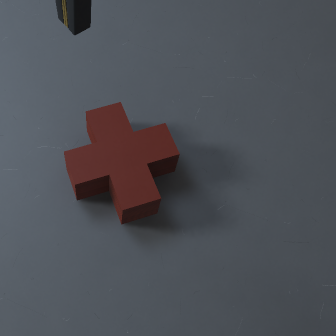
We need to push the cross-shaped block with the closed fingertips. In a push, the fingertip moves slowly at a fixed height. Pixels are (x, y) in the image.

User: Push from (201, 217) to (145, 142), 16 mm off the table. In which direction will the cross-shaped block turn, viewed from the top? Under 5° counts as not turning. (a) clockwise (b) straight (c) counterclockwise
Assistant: c
